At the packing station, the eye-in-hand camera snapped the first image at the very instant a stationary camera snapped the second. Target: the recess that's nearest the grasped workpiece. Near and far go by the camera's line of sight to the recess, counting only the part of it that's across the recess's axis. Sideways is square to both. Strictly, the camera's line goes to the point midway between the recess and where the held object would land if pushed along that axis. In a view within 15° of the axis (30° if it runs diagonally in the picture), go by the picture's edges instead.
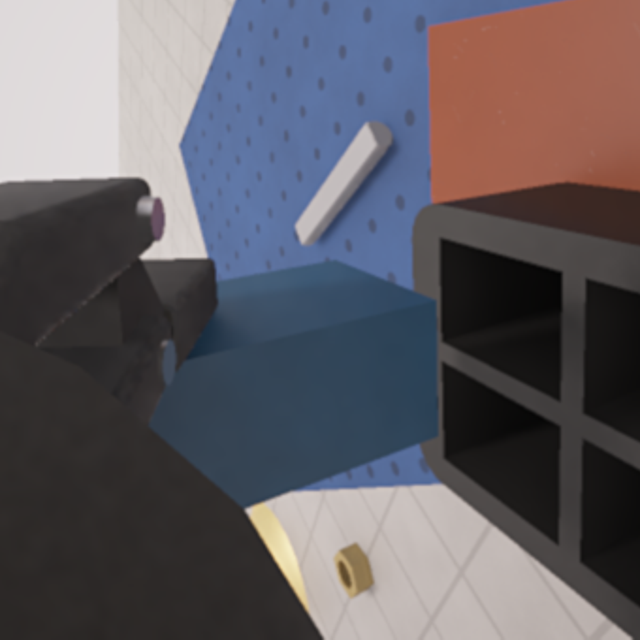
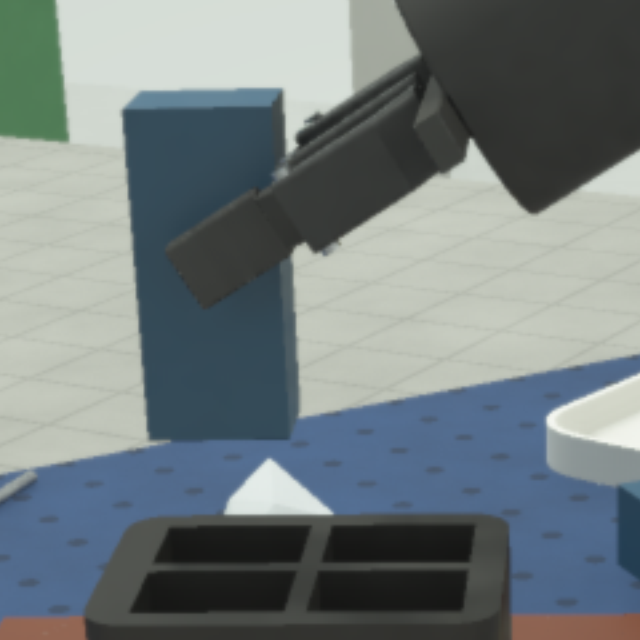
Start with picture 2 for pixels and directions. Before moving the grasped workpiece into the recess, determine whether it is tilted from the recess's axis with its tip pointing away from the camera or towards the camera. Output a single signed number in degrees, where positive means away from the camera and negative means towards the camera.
-1.2
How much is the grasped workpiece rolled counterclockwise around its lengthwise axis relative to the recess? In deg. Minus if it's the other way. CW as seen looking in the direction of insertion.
0.8
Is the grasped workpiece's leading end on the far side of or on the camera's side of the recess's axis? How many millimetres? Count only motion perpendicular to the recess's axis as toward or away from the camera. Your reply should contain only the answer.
1 mm to the far side
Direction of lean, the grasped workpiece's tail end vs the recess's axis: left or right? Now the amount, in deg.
0.2 degrees right
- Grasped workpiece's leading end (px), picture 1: (382, 338)
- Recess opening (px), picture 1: (493, 311)
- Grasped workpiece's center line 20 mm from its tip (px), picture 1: (285, 363)
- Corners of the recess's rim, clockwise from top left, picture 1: (439, 236), (562, 271), (561, 402), (441, 341)
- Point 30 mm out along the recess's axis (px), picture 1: (375, 346)
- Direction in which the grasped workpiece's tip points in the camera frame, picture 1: [0.87, -0.10, 0.48]
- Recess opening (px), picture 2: (233, 544)
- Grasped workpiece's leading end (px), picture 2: (225, 425)
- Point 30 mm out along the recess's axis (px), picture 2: (224, 420)
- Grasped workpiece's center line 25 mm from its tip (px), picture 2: (218, 317)
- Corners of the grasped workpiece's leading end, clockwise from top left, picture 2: (163, 412), (300, 410), (289, 439), (148, 441)
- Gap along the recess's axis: 28 mm
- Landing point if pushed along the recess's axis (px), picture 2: (233, 542)
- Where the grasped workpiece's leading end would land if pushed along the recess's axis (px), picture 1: (493, 306)
